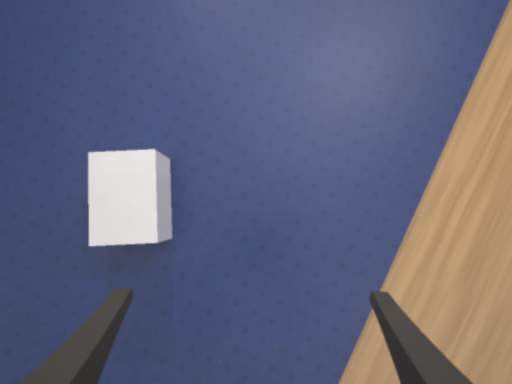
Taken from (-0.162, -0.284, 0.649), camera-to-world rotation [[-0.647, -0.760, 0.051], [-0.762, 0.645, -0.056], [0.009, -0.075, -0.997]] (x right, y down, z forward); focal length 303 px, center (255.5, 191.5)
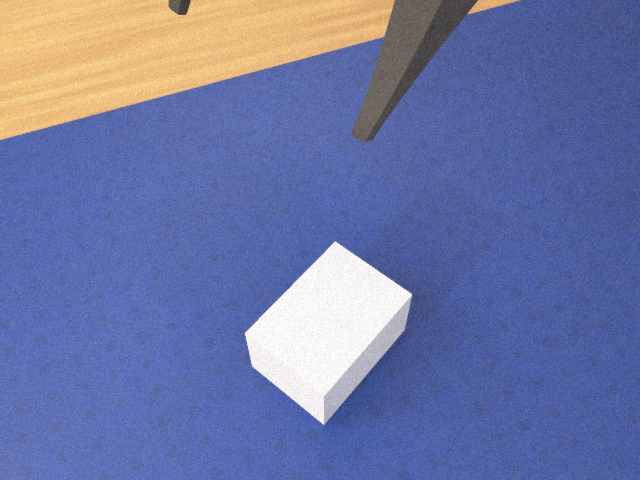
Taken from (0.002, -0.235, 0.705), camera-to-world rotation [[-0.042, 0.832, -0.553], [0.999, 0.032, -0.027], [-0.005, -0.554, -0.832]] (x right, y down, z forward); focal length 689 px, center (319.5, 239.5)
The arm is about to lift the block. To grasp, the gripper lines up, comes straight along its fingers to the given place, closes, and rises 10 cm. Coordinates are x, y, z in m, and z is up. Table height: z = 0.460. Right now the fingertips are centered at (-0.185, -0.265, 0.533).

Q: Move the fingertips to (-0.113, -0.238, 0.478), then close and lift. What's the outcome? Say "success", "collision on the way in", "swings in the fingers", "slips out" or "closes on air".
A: success
